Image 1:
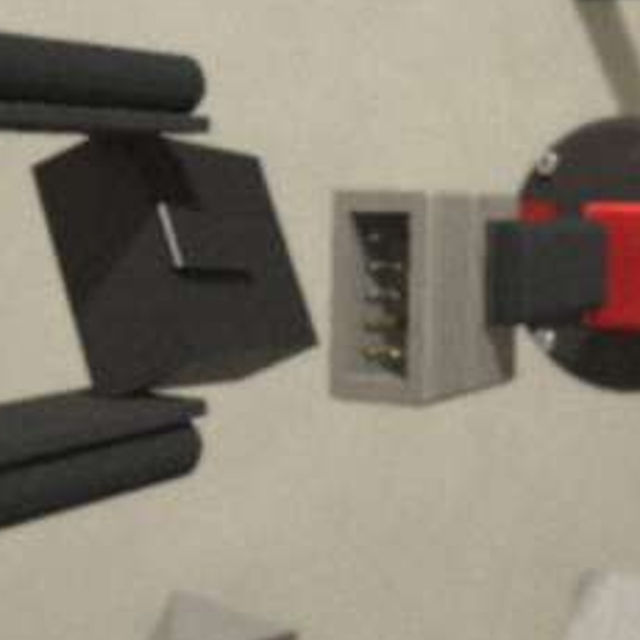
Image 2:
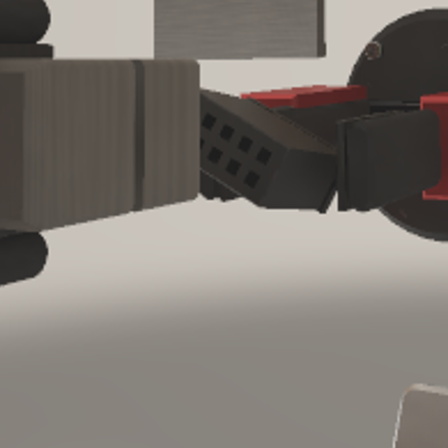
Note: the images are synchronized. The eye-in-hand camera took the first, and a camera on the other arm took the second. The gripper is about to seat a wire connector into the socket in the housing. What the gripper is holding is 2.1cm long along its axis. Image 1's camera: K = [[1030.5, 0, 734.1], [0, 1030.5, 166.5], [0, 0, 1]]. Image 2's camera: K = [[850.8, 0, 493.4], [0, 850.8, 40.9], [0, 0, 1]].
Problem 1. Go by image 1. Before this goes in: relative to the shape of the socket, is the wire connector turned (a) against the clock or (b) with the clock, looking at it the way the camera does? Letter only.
a
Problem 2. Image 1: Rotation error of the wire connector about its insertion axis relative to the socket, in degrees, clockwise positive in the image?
-25
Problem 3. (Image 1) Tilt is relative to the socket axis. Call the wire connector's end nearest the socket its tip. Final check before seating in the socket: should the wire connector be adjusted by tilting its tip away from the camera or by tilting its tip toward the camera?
It should be adjusted by tilting its tip 11° toward the camera.
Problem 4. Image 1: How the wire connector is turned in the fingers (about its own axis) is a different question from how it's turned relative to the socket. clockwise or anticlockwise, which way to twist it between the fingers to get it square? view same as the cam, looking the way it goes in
clockwise
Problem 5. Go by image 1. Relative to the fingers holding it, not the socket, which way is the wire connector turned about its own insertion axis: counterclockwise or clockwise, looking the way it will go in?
Counterclockwise
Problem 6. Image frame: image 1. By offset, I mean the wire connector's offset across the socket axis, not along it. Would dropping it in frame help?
Yes
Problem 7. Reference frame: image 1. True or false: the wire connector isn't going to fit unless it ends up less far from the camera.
False
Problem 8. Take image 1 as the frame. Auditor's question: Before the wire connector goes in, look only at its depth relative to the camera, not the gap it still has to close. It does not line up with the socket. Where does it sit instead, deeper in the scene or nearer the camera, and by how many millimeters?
Nearer the camera, 6 mm
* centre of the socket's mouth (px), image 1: [377, 295]
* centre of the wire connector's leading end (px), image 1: [250, 267]
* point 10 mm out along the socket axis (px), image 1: [326, 301]
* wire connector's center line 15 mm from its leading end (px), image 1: [157, 263]
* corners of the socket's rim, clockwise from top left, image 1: [348, 210], [411, 211], [407, 383], [344, 377]
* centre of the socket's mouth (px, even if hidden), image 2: [111, 126]
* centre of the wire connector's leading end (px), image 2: [220, 144]
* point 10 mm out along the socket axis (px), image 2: [167, 121]
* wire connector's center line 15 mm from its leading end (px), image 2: [270, 151]
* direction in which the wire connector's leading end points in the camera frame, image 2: [-0.31, -0.20, -0.93]
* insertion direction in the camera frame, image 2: [-0.40, -0.02, -0.92]
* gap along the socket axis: 28 mm
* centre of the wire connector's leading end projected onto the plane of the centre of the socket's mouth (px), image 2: [80, 162]
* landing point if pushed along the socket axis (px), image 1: [406, 256]
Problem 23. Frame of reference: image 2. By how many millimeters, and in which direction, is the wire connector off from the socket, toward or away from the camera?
6 mm away from the camera
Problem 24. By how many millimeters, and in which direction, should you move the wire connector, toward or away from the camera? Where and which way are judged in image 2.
6 mm toward the camera
